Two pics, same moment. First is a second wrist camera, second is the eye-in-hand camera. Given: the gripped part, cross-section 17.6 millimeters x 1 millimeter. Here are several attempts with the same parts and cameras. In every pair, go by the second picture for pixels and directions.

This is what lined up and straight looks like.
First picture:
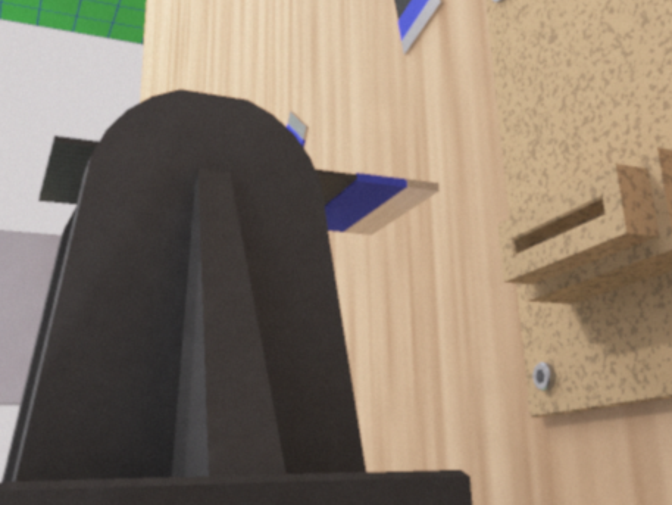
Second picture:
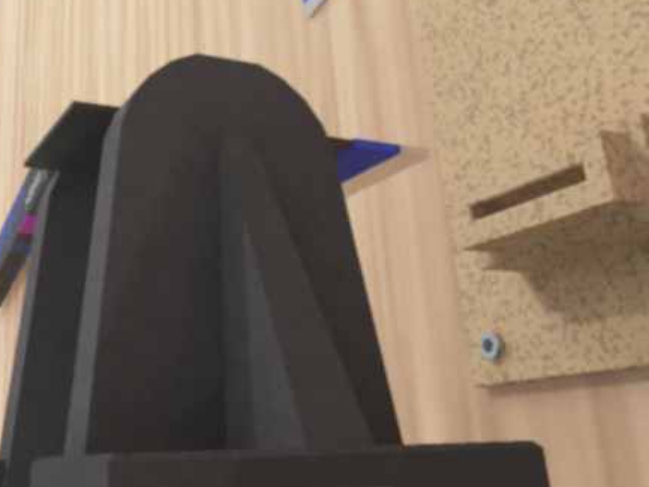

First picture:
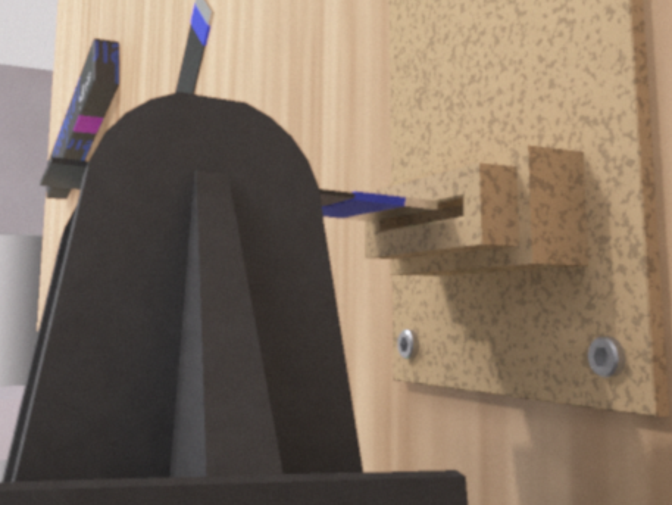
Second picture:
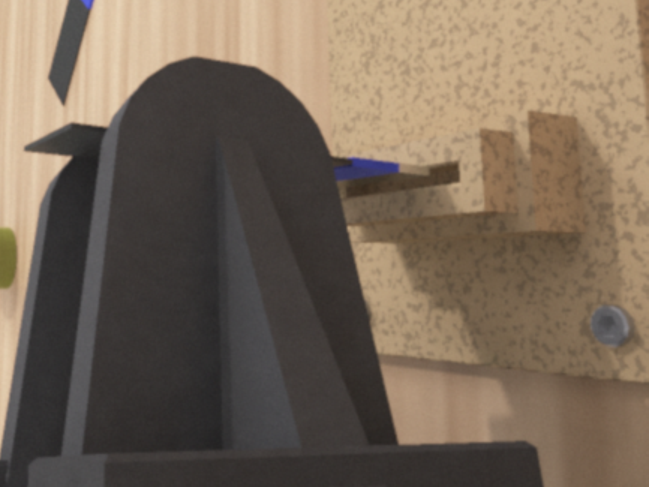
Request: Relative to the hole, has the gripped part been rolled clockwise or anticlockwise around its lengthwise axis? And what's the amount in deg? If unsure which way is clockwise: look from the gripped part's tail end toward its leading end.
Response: Clockwise, 1°

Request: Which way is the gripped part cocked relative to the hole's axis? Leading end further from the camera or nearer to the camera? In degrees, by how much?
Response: Nearer, 4°

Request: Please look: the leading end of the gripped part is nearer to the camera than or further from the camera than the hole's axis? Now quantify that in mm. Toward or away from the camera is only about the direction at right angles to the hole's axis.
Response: Further, 2.2 mm
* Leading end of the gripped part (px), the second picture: (378, 178)
